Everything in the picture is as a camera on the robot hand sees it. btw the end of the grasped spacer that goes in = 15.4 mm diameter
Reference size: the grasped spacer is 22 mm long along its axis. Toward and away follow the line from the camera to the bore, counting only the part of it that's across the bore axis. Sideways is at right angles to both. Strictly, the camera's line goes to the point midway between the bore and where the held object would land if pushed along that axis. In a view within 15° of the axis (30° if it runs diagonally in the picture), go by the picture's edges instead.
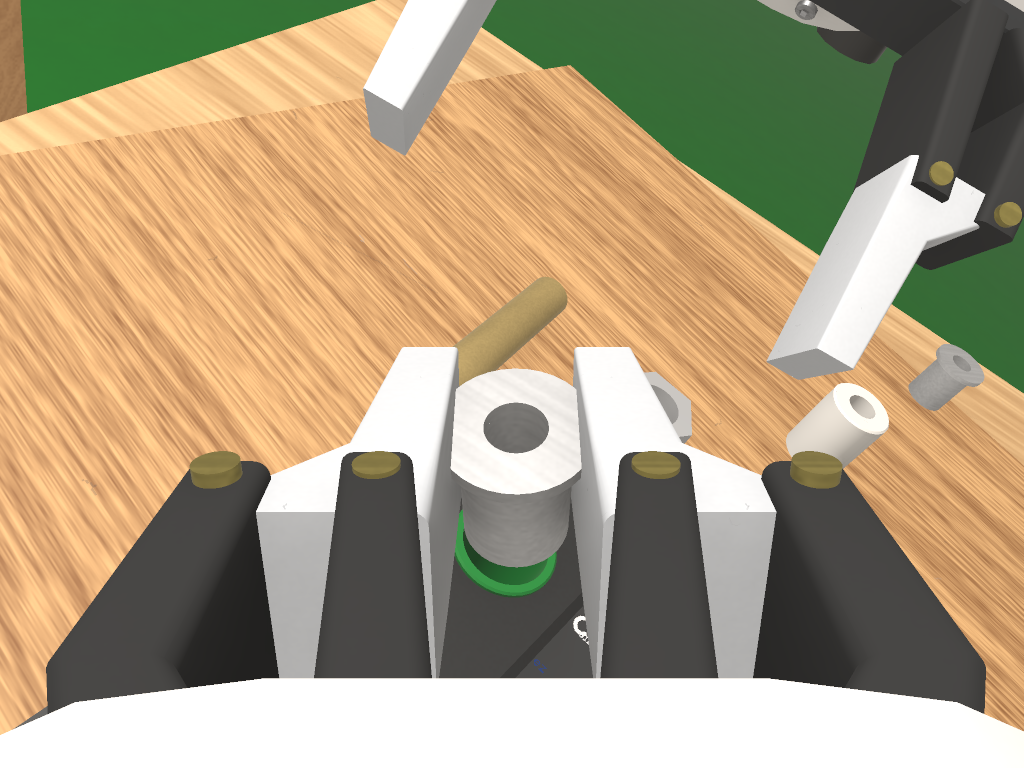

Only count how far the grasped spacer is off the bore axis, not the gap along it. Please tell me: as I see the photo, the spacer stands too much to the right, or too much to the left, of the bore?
Too much to the left

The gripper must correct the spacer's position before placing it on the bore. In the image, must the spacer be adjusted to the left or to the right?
To the right

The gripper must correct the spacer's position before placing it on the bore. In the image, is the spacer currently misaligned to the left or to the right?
To the left

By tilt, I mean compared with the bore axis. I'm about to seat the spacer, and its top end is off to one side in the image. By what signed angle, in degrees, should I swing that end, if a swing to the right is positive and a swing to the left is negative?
19°

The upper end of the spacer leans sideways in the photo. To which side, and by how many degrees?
Left, 19°

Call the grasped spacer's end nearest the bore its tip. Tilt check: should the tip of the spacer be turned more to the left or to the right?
left

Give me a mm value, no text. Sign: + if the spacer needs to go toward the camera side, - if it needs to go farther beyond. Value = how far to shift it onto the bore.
-14.6

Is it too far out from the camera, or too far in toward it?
Too far in toward the camera, 14.6 mm.

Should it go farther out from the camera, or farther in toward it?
Farther out from the camera, 14.6 mm.
